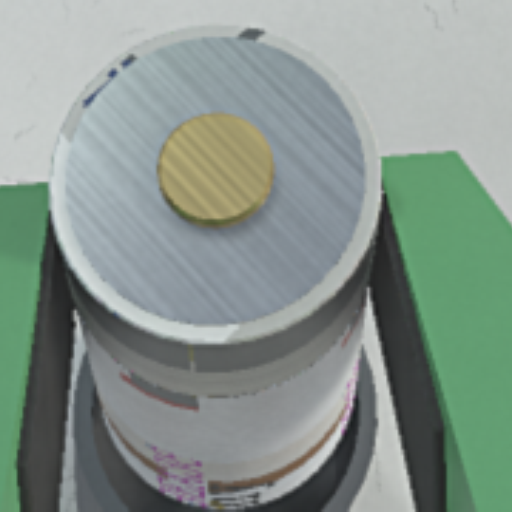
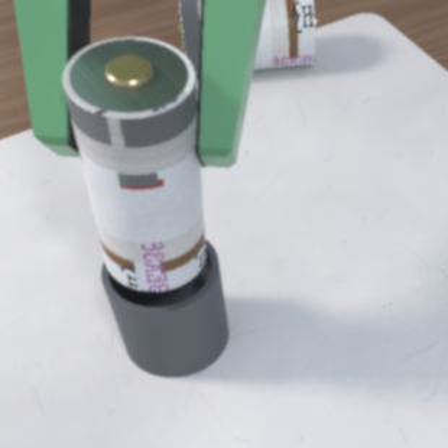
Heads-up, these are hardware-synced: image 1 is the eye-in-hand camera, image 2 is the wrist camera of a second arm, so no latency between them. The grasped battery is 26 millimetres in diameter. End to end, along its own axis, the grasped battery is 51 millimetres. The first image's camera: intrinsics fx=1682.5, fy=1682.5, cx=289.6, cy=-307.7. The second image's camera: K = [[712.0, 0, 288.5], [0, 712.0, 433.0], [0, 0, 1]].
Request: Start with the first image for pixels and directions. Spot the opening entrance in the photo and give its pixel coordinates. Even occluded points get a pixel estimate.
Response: [226, 405]

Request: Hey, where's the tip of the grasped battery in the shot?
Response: [227, 370]

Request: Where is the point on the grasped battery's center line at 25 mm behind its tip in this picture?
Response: [222, 284]

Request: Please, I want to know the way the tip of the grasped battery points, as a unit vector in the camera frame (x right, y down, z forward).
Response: [-0.01, 0.62, 0.78]

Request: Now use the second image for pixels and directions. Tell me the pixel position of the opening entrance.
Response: [160, 267]

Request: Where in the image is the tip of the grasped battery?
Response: [155, 254]

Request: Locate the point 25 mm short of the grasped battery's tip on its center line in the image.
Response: [144, 176]

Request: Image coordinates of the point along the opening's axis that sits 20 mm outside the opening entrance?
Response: [145, 209]

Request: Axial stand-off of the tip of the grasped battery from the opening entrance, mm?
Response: 6.6 mm

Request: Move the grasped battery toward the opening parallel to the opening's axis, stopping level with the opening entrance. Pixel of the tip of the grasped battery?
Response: [160, 272]

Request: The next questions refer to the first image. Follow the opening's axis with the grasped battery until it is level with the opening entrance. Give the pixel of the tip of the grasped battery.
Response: [223, 389]

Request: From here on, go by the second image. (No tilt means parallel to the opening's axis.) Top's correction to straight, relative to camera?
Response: 2.6° away from the camera.

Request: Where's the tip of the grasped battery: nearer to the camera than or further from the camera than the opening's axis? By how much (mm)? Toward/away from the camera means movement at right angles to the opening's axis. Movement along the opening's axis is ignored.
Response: nearer, 1.6 mm

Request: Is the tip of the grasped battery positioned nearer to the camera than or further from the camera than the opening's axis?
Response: nearer

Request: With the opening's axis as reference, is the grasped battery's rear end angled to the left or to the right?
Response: right

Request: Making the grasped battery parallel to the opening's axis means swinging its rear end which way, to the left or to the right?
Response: left
